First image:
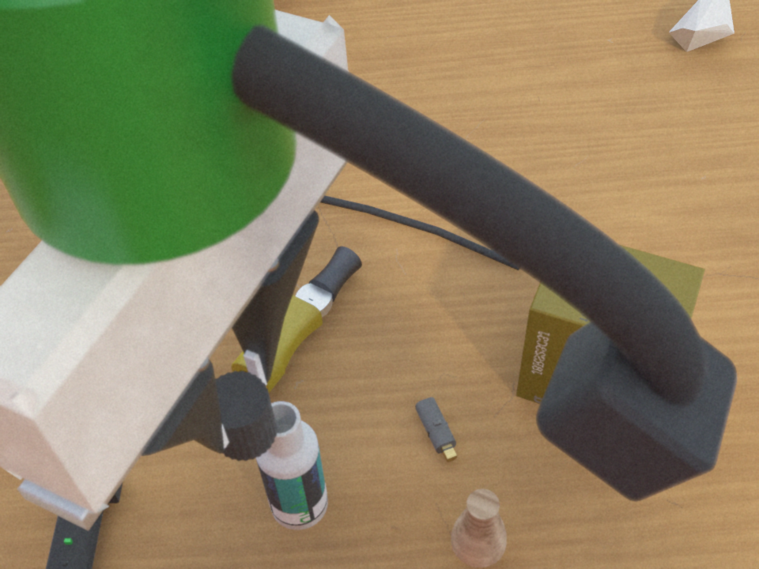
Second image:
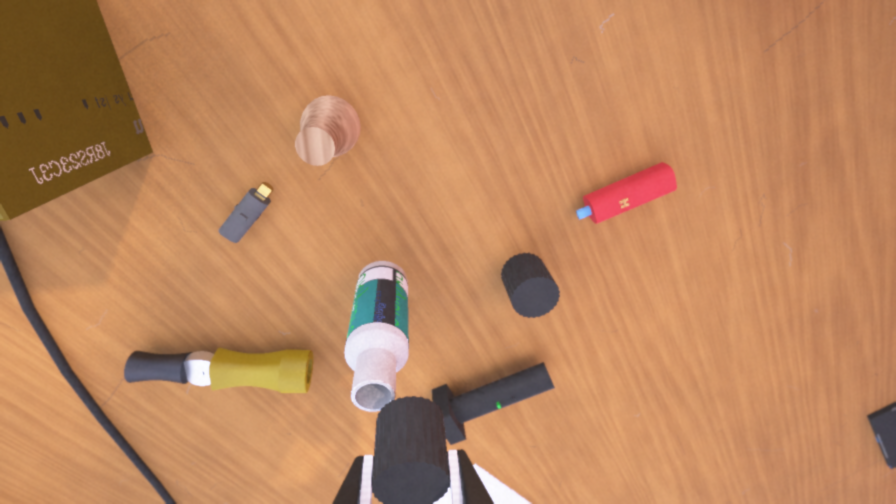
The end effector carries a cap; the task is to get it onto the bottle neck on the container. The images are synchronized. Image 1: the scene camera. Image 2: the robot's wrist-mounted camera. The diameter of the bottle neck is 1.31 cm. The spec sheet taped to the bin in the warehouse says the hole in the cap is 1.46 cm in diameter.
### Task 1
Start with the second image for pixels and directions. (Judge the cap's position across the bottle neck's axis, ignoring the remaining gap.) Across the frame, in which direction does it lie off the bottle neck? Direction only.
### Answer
right
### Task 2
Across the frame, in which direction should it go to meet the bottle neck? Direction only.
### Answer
left
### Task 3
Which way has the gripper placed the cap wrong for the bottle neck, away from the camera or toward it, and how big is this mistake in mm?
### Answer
Away from the camera, 5.0 mm.
